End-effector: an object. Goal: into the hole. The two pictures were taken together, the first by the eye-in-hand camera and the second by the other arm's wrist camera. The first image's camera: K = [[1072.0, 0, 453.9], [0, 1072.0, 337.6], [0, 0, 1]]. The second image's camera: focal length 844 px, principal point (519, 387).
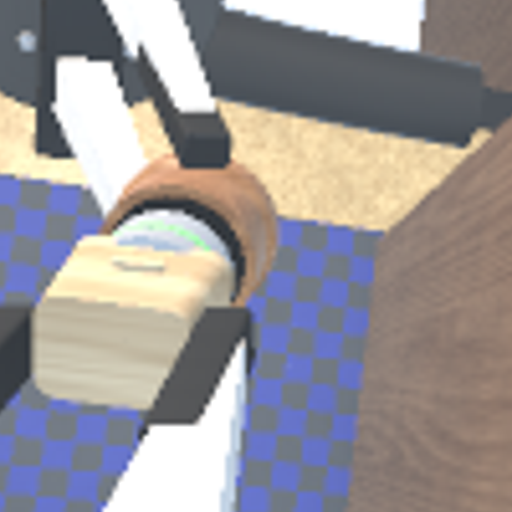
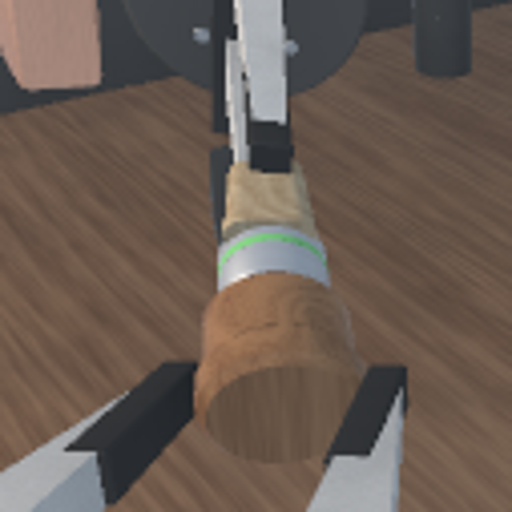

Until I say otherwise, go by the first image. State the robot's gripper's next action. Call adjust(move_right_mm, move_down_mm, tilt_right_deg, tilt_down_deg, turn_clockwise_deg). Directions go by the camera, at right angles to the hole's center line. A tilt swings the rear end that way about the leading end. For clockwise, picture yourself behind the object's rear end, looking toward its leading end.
adjust(0.1, 0.0, 0, 0, 0)
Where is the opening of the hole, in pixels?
(176, 262)
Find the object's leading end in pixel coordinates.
(170, 271)
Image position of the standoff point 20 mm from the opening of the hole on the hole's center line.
(152, 297)
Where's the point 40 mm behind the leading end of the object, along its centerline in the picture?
(112, 354)
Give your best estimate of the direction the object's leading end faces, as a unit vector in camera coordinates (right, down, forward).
[-0.02, -0.38, 0.92]
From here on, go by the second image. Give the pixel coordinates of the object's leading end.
(276, 310)
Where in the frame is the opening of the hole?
(278, 326)
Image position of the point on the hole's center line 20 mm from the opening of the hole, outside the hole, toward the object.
(273, 267)
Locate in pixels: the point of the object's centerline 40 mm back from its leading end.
(268, 201)
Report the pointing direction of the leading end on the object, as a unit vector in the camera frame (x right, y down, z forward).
[0.23, 0.74, -0.63]
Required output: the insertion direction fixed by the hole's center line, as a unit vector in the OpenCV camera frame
[0.24, 0.74, -0.63]
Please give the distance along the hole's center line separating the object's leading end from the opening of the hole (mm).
5.2 mm
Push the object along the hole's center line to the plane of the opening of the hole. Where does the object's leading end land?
(278, 326)
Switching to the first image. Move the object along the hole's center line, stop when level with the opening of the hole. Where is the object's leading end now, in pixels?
(176, 262)
